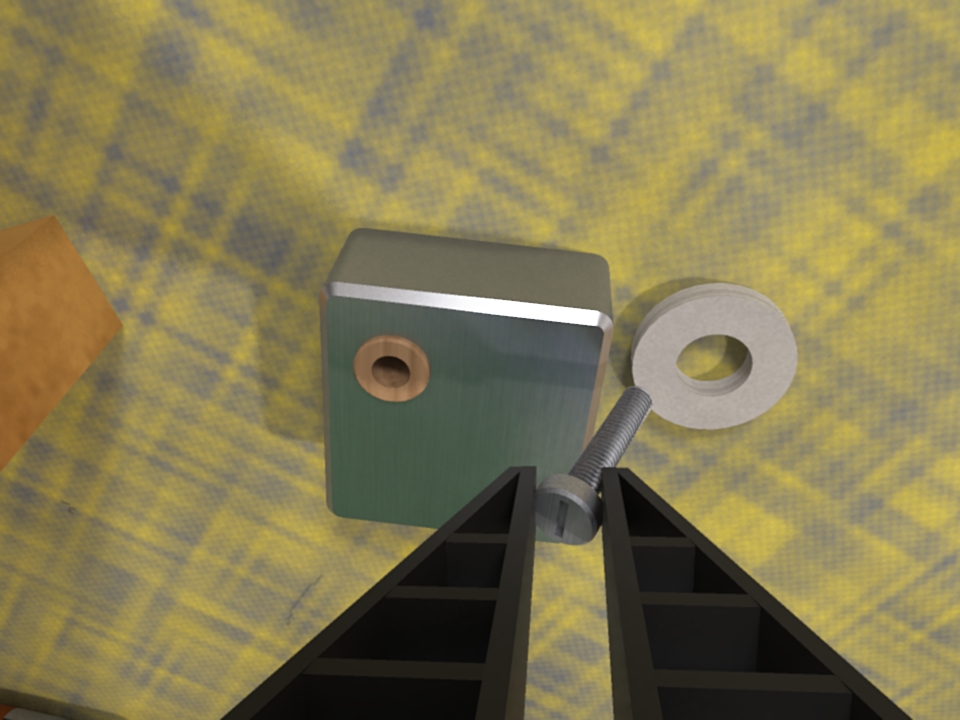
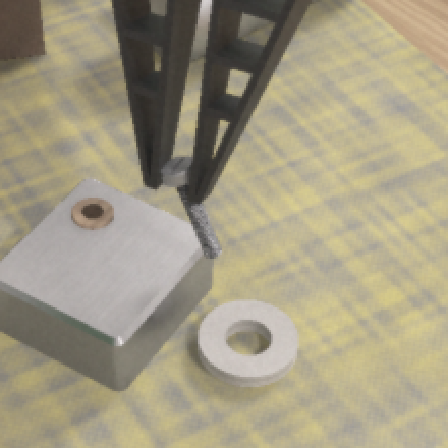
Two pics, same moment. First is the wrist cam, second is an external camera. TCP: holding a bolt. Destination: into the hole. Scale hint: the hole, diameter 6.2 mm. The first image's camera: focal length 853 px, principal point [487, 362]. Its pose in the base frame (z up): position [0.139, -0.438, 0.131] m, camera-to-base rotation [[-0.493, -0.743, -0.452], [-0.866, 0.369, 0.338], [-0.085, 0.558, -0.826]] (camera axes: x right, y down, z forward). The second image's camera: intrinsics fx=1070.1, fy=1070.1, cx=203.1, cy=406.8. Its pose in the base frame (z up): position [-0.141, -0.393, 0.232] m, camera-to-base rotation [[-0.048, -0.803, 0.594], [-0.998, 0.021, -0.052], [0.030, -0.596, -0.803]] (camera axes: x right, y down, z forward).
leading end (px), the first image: [638, 398]
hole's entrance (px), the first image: [390, 372]
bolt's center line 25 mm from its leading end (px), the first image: [572, 501]
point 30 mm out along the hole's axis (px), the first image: [349, 504]
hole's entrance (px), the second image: [92, 211]
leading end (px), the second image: [213, 253]
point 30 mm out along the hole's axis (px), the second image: [86, 125]
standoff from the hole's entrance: 2.6 mm
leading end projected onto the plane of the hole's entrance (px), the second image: [213, 260]
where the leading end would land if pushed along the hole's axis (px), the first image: [637, 388]

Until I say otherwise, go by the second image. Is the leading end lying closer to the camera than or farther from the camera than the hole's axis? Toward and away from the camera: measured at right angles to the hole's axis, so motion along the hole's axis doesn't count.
closer

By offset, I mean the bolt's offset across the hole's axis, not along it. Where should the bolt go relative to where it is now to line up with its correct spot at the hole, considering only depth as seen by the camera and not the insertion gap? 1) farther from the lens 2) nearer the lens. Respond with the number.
1

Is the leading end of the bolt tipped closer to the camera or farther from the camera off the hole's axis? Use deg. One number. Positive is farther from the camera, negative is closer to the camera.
-11

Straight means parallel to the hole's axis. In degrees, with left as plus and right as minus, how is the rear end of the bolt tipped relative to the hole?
+21°

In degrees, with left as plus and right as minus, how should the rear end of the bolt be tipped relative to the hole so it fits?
-21°

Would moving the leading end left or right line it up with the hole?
left
